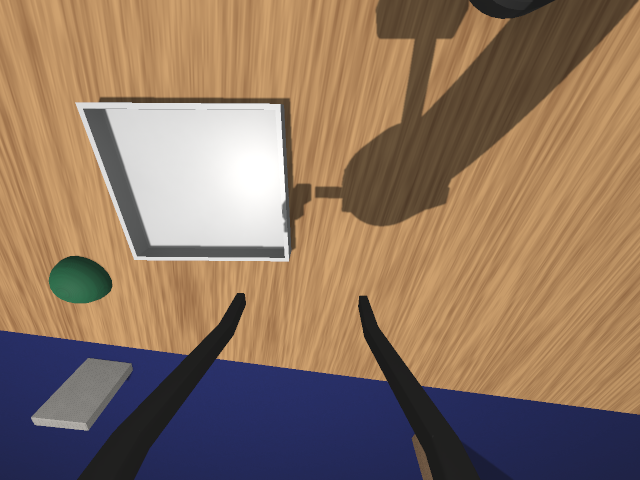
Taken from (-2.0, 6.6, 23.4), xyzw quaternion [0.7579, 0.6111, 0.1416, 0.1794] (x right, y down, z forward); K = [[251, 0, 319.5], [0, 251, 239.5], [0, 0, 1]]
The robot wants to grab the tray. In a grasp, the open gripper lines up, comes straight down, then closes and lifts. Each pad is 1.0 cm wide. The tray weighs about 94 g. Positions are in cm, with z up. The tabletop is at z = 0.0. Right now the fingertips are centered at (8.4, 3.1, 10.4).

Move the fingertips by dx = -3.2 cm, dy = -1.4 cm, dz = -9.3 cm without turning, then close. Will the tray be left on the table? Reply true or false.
false

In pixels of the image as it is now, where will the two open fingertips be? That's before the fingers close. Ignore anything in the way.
(246, 210) and (325, 211)

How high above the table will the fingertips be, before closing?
1.2 cm
